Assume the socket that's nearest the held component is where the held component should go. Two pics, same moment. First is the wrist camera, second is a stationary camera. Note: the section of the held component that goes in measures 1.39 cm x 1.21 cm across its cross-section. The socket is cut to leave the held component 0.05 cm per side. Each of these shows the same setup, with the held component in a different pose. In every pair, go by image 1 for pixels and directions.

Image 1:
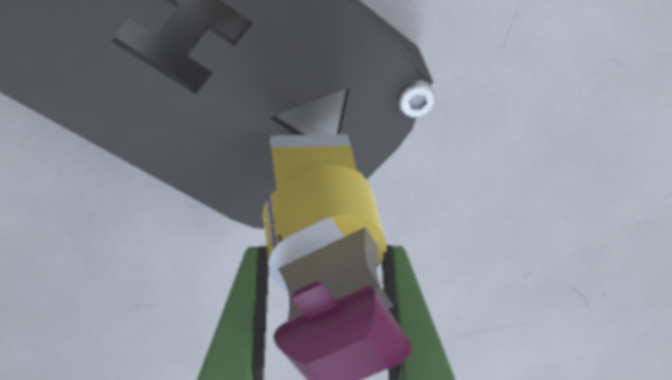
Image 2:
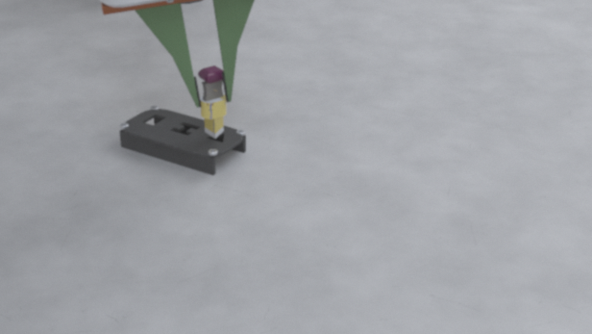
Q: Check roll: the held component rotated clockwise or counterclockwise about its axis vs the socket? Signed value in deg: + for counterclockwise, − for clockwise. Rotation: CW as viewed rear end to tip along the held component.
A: -22
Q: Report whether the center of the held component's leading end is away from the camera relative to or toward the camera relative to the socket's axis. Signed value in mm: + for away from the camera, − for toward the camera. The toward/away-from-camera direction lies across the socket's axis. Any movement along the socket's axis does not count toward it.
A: 3
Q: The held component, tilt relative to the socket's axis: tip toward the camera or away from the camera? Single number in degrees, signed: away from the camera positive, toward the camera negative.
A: 0

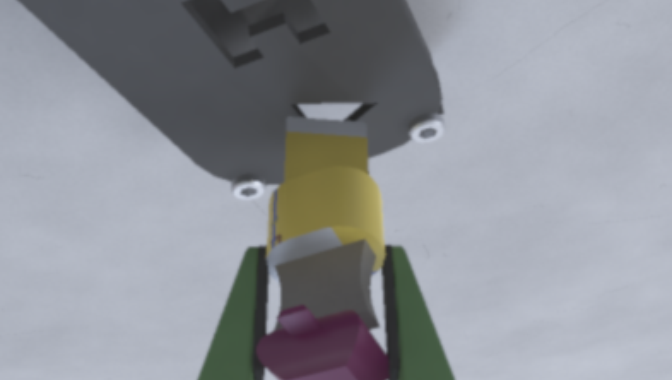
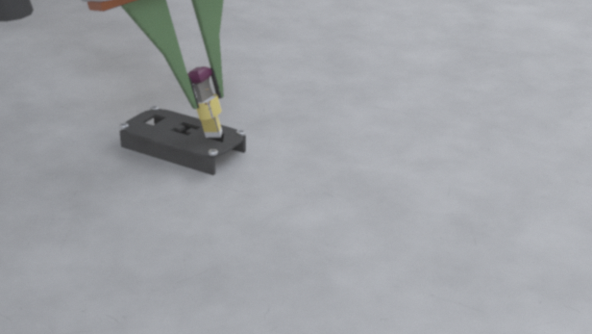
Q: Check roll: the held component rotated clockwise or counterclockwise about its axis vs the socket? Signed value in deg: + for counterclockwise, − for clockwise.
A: 2
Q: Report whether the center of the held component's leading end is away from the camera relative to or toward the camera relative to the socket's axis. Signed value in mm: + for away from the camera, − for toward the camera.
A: 0
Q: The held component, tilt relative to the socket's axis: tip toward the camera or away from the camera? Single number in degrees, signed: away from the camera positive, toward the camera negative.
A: 14

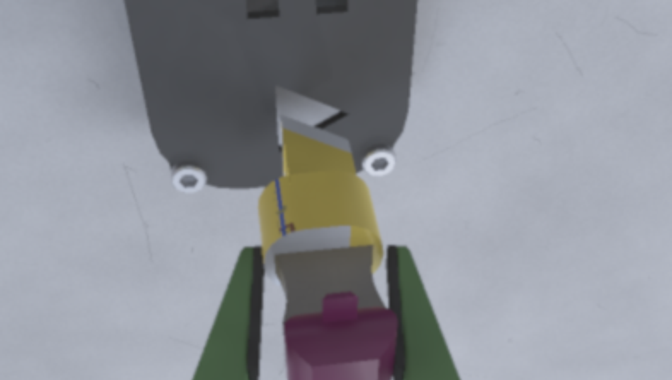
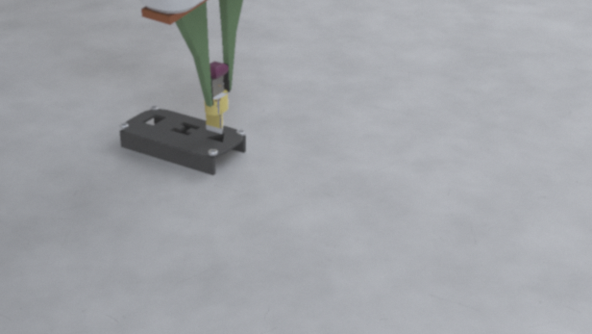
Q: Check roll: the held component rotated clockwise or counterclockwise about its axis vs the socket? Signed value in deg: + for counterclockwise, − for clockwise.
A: 0
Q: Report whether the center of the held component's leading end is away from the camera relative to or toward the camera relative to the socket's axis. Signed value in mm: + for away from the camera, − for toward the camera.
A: 0
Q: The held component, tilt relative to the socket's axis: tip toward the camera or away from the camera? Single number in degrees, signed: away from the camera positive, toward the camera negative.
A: 0

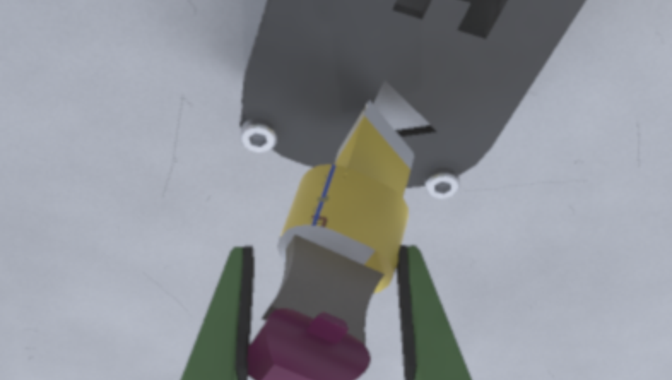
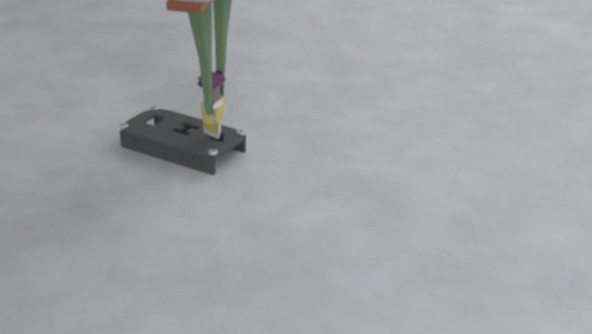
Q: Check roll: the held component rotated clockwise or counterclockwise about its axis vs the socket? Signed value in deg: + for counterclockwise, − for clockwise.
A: -4
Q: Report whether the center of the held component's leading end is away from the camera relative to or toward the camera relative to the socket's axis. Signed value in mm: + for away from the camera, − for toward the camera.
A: -2
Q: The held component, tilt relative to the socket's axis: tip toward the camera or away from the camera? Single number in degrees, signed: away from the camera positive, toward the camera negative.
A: -2
